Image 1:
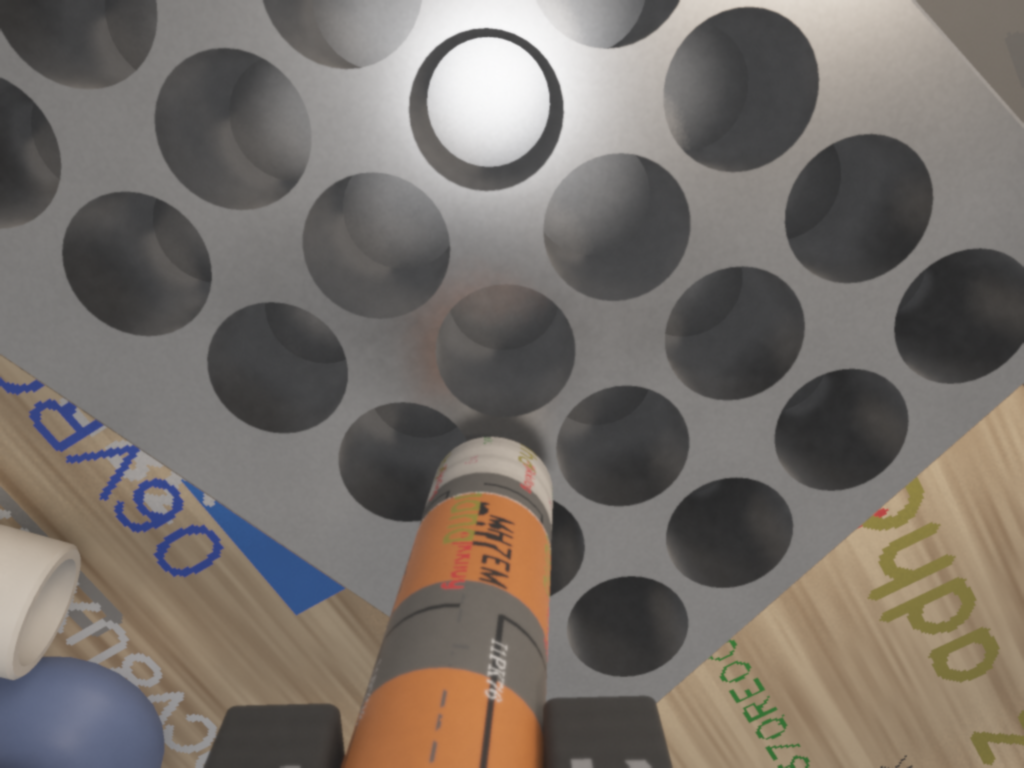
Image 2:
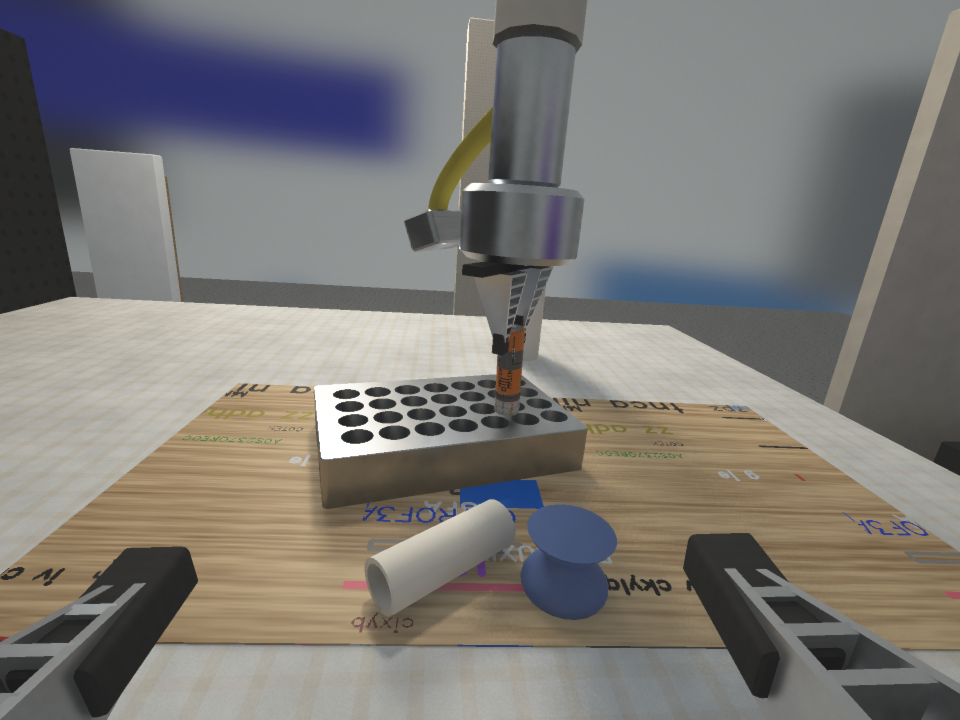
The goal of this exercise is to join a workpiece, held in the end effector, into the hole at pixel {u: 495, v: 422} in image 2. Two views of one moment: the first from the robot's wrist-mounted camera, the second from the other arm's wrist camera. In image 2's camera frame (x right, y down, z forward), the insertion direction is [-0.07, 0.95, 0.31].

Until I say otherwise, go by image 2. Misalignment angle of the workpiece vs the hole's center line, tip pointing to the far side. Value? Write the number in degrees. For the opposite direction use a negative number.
4

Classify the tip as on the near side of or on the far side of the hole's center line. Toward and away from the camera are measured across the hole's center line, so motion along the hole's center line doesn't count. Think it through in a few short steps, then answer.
Image 2: tip at [506, 410], hole at [495, 422]
Image 1: tip at [493, 490], hole at [405, 463]
Let g be the gap along the axis, d the offset away from image 2's camera, and s the offset to the right in image 2
s ≈ 7.7 mm
In image 2 it looks 9.3 mm out along the axis: 0.9 g + 0.43 d - 0.01 s = 9.3
In image 1 it looks 14.0 mm across the axis (right is positive): 0.79 d + 0.62 s = 14.0
Solving: g = 4.8 mm, d = 11.7 mm
=> far side

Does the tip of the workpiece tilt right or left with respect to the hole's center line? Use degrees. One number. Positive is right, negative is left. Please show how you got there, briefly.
Tip at [506, 410]
50 mm back along its center line: [510, 347]
If it were straight, that would be at [512, 346]
The difference has a component of 1.9 px left
At about 1.41 px/mm, that's 1.9 / 1.41 = 1.3 mm
Its back end leans asin(1.3 / 50) = 1° that way, so its tip points right
=> 1
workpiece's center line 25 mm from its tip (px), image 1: [476, 586]
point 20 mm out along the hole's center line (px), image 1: [390, 530]
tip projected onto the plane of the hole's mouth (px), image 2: [506, 416]
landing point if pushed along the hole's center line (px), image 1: [493, 475]

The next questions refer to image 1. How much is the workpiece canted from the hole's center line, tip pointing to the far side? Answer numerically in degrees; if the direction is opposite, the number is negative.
-1
